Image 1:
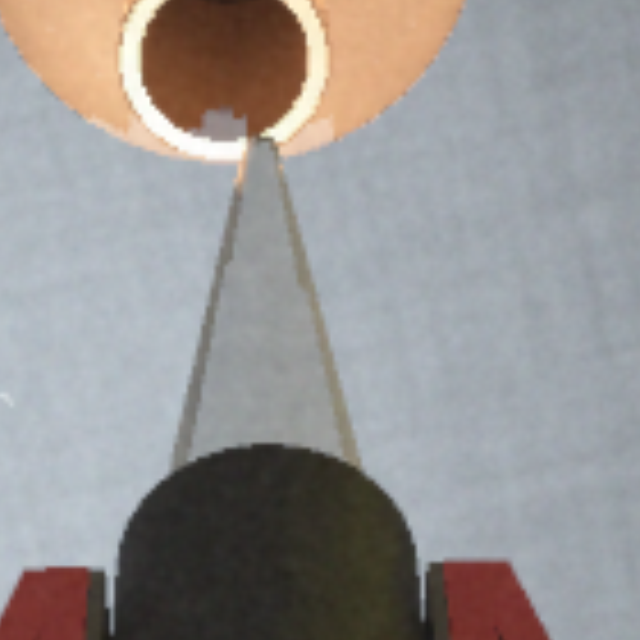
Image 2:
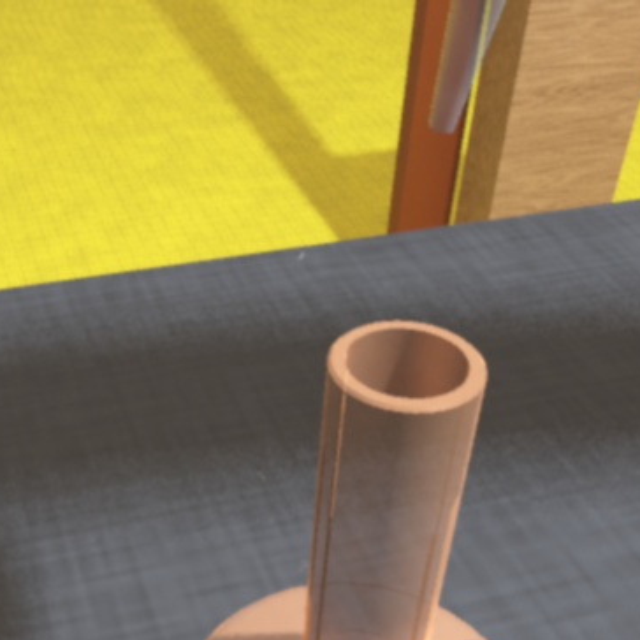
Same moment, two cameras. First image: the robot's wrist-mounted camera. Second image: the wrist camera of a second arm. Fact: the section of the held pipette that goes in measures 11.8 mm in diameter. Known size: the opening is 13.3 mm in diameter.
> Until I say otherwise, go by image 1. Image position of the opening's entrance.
(224, 59)
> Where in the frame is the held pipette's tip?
(260, 149)
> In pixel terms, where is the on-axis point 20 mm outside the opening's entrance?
(222, 125)
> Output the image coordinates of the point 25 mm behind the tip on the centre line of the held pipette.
(263, 317)
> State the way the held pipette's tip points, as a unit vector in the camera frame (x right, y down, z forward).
[0.02, -0.51, 0.86]
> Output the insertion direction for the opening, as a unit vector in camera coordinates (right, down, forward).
[0.02, -0.38, 0.92]
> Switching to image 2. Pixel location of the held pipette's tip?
(441, 127)
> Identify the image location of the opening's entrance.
(407, 361)
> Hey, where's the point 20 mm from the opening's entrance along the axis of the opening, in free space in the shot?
(434, 183)
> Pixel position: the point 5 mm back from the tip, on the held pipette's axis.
(456, 72)
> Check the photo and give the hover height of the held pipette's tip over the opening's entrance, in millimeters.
24.2
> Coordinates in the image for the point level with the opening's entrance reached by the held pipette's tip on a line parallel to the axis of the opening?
(407, 347)
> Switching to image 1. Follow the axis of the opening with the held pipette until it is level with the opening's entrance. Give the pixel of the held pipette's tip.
(258, 67)
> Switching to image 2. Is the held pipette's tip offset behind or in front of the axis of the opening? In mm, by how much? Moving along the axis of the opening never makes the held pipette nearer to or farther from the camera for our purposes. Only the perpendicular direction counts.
2.7 mm behind
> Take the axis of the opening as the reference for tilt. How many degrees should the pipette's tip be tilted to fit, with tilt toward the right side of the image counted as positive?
7.8°
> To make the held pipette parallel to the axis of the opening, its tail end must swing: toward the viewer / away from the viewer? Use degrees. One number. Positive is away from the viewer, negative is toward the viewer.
-2.3
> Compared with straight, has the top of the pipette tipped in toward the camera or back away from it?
It has tipped 2.3 degrees back away from the camera.
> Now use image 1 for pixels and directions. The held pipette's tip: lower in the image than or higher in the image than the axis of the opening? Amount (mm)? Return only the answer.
0.6 mm lower
